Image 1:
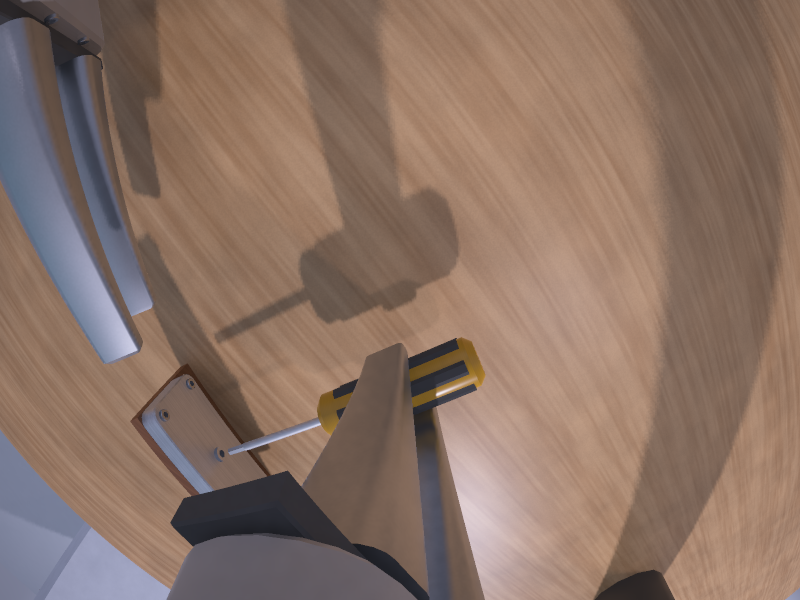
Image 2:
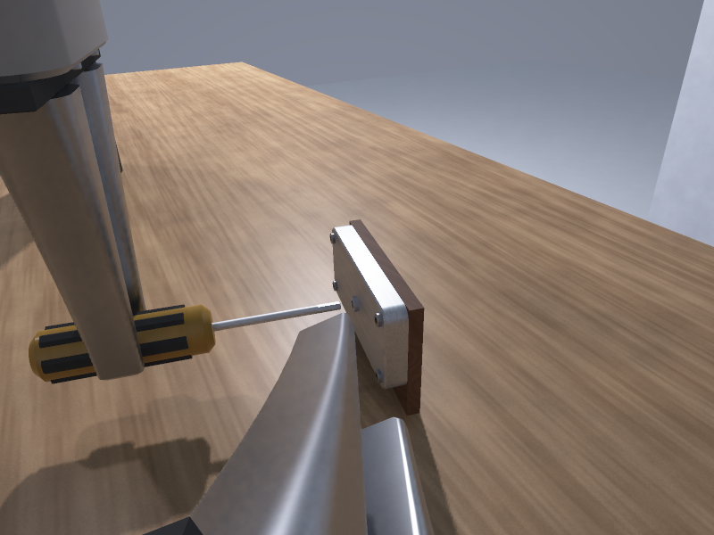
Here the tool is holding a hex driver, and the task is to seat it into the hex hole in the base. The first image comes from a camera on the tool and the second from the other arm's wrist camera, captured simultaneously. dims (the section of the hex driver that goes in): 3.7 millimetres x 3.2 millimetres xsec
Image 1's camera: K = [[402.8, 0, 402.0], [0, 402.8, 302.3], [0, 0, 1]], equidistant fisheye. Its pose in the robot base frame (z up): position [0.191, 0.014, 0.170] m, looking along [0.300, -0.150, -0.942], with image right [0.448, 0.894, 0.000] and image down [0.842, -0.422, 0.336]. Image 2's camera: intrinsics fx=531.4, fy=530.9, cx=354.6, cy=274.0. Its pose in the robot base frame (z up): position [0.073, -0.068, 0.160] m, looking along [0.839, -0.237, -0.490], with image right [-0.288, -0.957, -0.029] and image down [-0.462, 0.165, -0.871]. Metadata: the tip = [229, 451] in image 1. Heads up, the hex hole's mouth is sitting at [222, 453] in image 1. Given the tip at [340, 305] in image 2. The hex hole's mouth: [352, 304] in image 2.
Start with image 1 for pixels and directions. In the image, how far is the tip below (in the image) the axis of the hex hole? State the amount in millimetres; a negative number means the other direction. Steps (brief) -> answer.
Tip at [229, 451], hex hole at [222, 453]
Gap along the axis ≈ 5.6 mm
Pushed straight in, it lands at [221, 454]
Its miss has a component of 0.6 px down in the image
Scale that way ≈ 2.07 px/mm
Offset = 0.6 / 2.07 = 0.3 mm
Answer: 0.3
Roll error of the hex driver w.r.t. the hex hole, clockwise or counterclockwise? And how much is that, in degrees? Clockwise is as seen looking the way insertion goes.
Hard to tell from this view: probably between 22° clockwise and 28° counterclockwise. I'd look again from closer, or from another side.
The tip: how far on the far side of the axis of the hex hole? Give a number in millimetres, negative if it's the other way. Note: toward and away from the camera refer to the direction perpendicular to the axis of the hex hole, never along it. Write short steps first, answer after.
Image 1: tip at [229, 451], hex hole at [222, 453]
Image 2: tip at [340, 305], hex hole at [352, 304]
Let g be the gap along the axis, d the offset away from image 1's camera, and s the offset downward in image 1
s ≈ 0.3 mm
In image 1 it looks 4.0 mm out along the axis: 0.77 g + 0.64 d = 4.0
In image 2 it looks 5.4 mm out along the axis: 0.98 g + 0.18 d + 0.09 s = 5.4
Solving: g = 5.6 mm, d = -0.4 mm
Answer: -0.4
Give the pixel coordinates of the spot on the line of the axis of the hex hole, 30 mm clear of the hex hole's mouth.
[269, 437]
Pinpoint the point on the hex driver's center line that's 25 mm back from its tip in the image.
[270, 438]
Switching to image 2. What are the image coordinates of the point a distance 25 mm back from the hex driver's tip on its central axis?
[283, 315]
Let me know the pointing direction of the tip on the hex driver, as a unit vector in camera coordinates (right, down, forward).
[0.96, -0.15, 0.22]
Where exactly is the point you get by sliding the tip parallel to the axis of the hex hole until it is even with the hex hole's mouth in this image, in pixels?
[352, 303]
